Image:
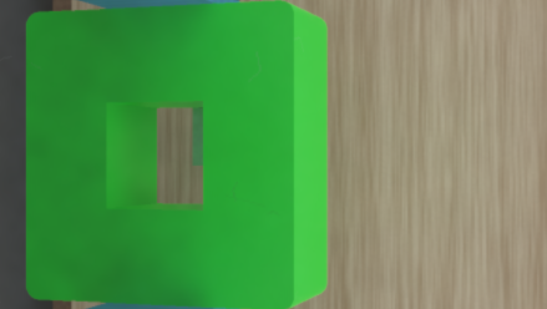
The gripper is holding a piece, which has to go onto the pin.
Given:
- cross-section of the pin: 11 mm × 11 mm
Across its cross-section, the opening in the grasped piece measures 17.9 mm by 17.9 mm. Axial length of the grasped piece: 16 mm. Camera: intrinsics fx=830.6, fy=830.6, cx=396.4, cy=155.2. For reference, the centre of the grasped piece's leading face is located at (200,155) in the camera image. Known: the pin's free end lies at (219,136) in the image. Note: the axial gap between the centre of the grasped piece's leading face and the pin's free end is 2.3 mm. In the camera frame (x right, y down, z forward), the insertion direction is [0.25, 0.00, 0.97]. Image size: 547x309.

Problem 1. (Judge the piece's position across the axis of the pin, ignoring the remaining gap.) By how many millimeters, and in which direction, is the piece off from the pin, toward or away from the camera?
2.5 mm away from the camera

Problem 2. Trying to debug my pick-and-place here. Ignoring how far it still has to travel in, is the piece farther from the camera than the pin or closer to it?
Farther

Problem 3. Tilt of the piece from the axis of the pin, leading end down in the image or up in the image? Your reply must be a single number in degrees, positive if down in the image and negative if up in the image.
0

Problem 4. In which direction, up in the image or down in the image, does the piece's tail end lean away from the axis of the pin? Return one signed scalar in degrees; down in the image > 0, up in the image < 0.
0

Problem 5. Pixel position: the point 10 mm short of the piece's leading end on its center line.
(173,155)

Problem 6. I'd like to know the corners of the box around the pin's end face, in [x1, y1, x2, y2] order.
[192, 107, 246, 165]

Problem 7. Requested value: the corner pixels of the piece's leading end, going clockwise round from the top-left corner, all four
(83,26), (327,15), (327,295), (83,284)

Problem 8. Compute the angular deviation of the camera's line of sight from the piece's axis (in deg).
28

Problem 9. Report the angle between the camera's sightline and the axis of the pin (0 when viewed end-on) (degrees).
26

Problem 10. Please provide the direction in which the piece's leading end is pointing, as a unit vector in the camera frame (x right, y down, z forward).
[0.25, 0.00, 0.97]

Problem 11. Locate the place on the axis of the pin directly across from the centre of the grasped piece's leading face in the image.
(213,136)

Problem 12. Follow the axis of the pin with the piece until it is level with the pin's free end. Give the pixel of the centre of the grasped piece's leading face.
(206,155)
